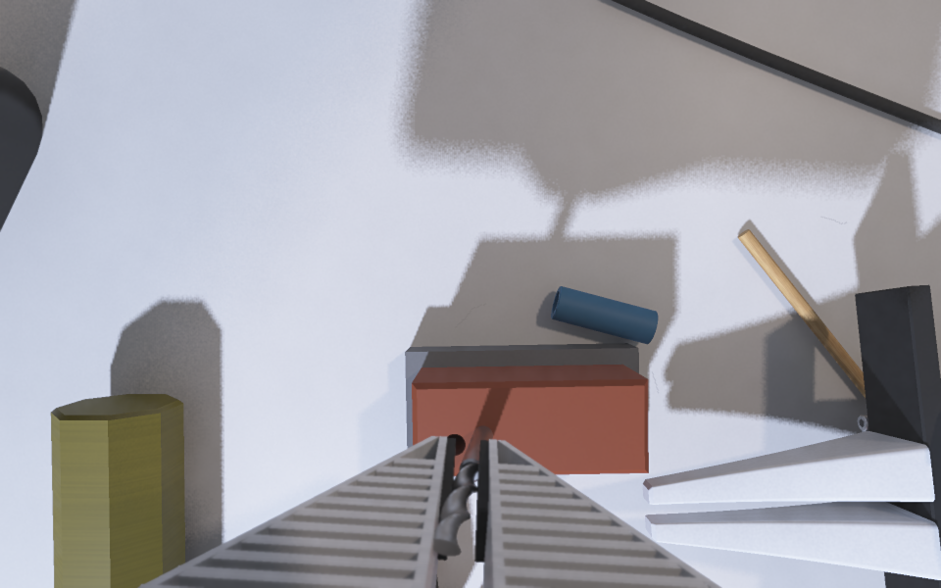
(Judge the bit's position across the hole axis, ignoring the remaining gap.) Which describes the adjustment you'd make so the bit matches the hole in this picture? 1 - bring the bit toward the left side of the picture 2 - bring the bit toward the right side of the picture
1

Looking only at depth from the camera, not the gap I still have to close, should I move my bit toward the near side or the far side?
Toward the far side.

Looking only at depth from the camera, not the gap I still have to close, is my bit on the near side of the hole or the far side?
It's on the near side.

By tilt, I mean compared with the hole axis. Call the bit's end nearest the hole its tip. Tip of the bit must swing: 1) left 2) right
1

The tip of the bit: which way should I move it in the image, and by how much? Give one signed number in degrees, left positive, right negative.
6°

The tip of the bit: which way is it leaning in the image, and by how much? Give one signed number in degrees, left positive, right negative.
-6°
